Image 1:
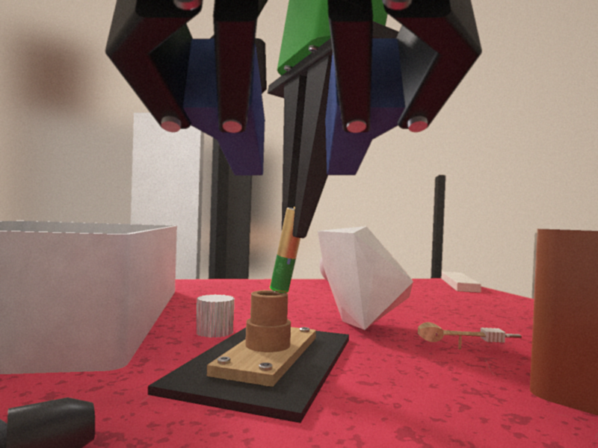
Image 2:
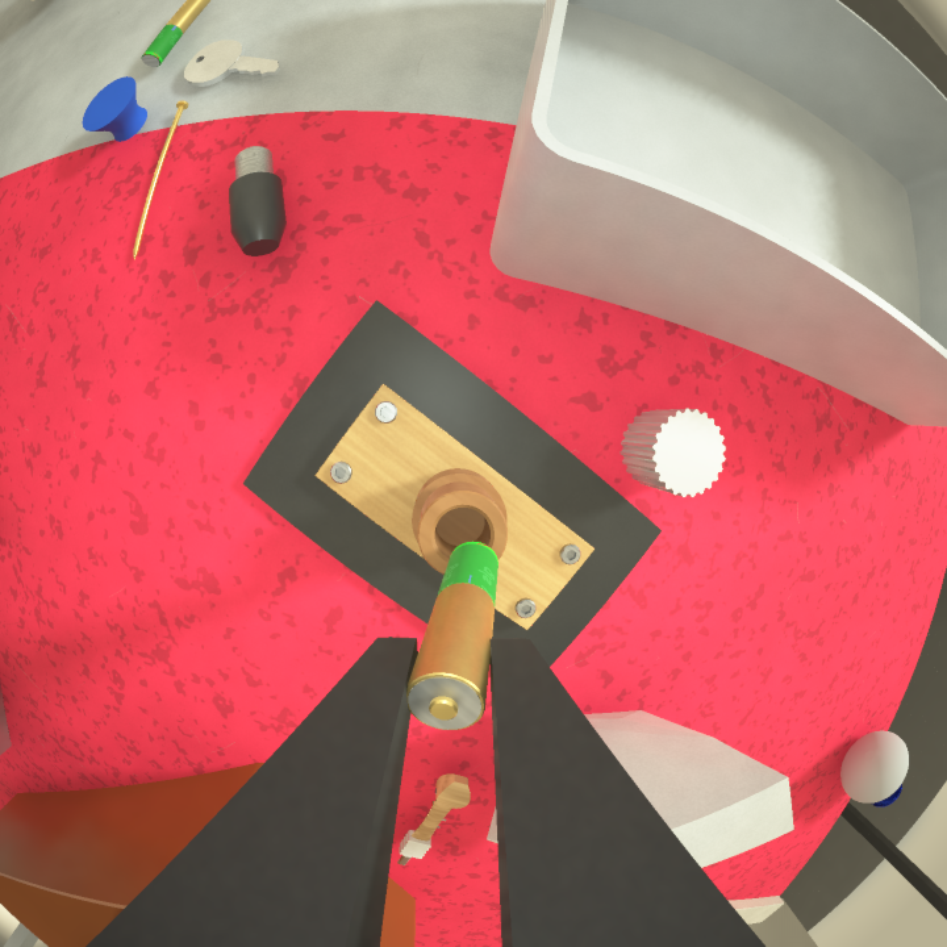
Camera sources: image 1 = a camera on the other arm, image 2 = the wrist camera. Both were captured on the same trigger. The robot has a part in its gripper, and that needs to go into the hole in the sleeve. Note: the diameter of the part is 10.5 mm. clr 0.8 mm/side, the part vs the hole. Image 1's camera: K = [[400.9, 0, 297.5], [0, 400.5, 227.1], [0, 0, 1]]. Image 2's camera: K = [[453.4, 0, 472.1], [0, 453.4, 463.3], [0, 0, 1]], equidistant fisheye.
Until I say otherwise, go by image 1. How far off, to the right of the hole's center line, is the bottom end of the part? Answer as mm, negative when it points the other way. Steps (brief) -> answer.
Tip at [279, 290], hole at [269, 293]
Gap along the axis ≈ 1.1 mm
Pushed straight in, it lands at [278, 292]
Its miss has a component of 9.2 px to the right
Scale that way ≈ 1.9 px/mm
Offset = 9.2 / 1.9 = 4.8 mm
Answer: 4.8
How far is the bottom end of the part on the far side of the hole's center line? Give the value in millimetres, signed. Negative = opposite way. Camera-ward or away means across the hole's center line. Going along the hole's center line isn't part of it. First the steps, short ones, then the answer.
Image 1: tip at [279, 290], hole at [269, 293]
Image 2: tip at [473, 563], hole at [462, 535]
Let g be the gap along the axis, d the offset away from image 1's camera, and s the offset to the right in image 1
s ≈ 4.8 mm
In image 1 it looks 1.8 mm out along the axis: 0.98 g + 0.18 d = 1.8
In image 2 it looks 1.1 mm across the axis (right is positive): 0.87 d - 0.5 s = 1.1
Solving: g = 1.1 mm, d = 4.0 mm
Answer: 4.0
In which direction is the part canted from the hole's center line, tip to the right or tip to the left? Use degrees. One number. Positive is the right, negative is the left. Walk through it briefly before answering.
Tip at [279, 290]
30 mm back along its center line: [291, 235]
If it were straight, that would be at [281, 233]
The difference has a component of 9.9 px to the right
At about 1.89 px/mm, that's 9.9 / 1.89 = 5.2 mm
Its rear end leans asin(5.2 / 30) = 10° that way, so its tip points to the left
Answer: -10
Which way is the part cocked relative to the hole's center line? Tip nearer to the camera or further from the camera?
Further
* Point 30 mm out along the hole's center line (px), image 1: [271, 235]
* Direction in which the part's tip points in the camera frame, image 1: [-0.22, 0.97, 0.12]
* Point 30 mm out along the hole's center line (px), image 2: [473, 585]
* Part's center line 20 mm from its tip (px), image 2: [464, 611]
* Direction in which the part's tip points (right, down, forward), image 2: [0.09, -0.22, 0.97]
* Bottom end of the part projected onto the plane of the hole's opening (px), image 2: [473, 561]
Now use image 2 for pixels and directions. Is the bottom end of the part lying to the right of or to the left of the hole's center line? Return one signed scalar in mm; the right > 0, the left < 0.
0.9
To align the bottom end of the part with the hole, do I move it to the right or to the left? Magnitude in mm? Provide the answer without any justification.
0.9 mm left
